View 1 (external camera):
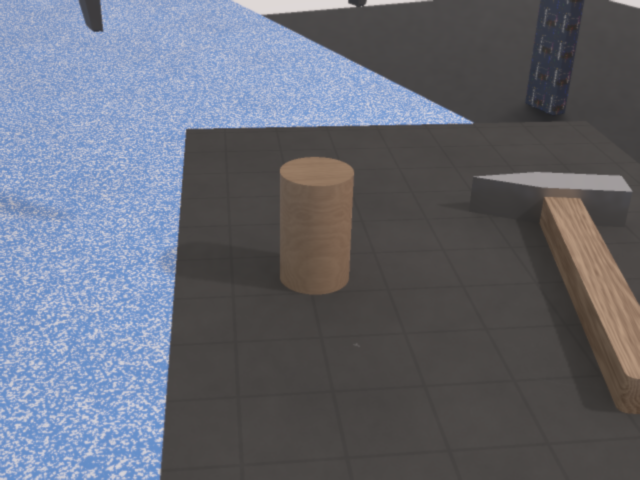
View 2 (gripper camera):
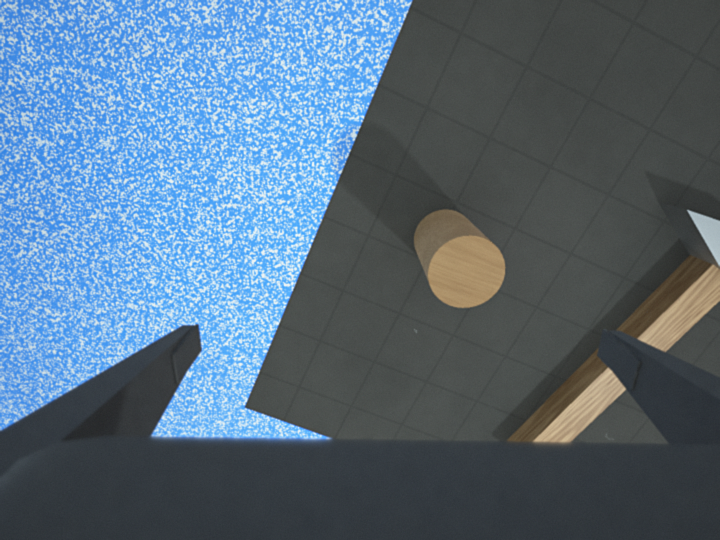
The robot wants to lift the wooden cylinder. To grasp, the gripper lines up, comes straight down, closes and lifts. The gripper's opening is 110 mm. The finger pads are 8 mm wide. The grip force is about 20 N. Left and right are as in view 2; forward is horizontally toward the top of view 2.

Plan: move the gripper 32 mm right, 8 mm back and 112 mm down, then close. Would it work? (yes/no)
yes

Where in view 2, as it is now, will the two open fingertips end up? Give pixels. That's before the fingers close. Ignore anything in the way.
(339, 249) and (545, 251)
